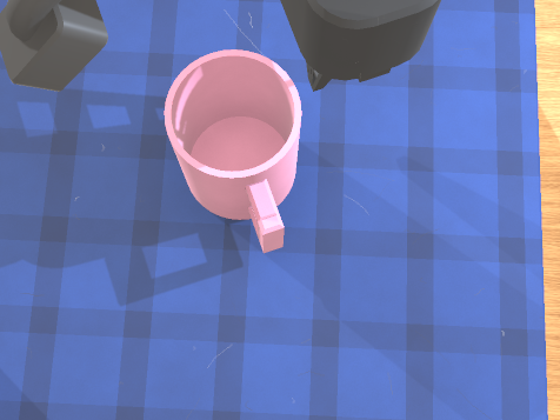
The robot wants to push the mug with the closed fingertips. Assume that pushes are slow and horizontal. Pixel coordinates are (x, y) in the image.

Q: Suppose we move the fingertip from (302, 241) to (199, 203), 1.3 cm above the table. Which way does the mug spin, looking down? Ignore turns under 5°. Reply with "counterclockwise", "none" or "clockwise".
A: clockwise
